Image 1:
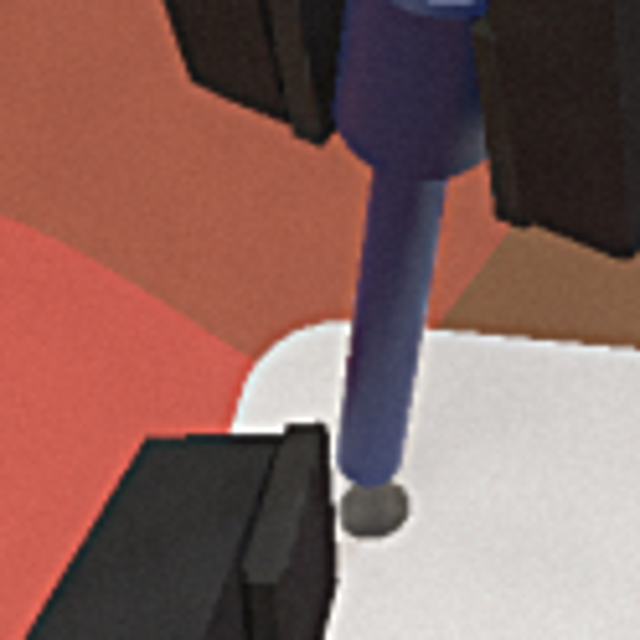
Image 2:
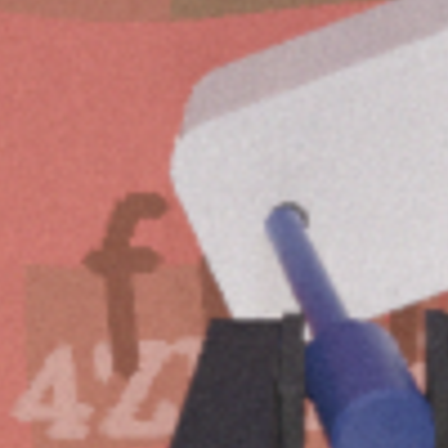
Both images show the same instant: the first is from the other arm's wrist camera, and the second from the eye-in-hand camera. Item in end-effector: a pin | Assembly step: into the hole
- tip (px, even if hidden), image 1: (367, 461)
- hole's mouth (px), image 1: (373, 508)
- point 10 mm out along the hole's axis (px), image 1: (355, 408)
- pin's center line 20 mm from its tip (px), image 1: (395, 274)
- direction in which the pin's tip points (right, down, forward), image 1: [-0.14, 0.66, 0.74]
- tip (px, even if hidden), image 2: (281, 223)
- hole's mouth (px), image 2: (288, 220)
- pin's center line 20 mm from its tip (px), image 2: (317, 297)
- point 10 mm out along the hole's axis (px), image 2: (286, 257)
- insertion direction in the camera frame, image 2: [0.03, -0.27, 0.96]
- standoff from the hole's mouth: 3.3 mm
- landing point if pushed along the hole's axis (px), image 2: (282, 212)
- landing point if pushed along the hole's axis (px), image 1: (373, 493)
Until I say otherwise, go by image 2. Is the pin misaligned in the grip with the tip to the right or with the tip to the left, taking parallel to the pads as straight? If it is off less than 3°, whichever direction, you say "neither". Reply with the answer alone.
left
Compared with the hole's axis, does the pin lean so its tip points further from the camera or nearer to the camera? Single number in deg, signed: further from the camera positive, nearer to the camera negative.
2
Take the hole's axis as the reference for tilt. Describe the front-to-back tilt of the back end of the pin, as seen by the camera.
Leaning toward the camera
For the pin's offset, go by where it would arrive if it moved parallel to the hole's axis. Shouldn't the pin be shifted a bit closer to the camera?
No
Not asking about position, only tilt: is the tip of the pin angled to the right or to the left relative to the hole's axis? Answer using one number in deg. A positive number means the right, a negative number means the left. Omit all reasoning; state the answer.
-12
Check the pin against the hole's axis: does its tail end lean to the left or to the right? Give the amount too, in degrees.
12° right
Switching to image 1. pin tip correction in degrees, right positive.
10
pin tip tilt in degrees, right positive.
-10
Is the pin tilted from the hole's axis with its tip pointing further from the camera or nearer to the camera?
further
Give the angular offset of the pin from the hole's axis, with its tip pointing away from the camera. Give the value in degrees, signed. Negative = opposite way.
7
